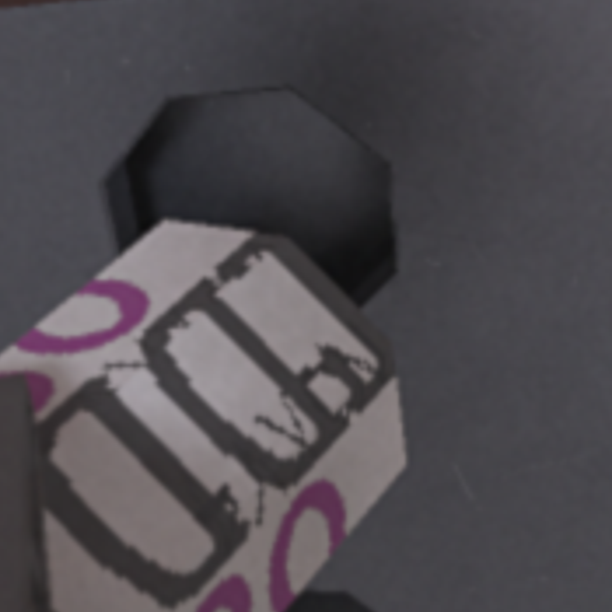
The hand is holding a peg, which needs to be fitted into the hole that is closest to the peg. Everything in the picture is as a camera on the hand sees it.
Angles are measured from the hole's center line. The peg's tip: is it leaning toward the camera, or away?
toward
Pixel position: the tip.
(248, 374)
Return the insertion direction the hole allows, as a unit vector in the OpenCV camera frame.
[0.31, -0.52, 0.80]
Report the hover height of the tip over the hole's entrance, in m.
0.0262
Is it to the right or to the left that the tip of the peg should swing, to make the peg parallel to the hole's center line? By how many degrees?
18° left
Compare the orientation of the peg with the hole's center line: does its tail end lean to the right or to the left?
Left
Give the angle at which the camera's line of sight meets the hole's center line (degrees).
29
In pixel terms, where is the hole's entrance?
(248, 229)
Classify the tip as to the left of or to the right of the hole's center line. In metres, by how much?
0.0045 m right
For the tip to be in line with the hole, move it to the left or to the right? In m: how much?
0.0045 m left
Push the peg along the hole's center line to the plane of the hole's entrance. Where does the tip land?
(304, 222)
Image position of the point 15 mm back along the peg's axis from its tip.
(139, 482)
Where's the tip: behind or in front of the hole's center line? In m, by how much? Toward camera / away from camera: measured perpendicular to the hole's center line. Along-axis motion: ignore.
0.0027 m in front
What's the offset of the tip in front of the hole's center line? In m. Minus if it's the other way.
0.0027
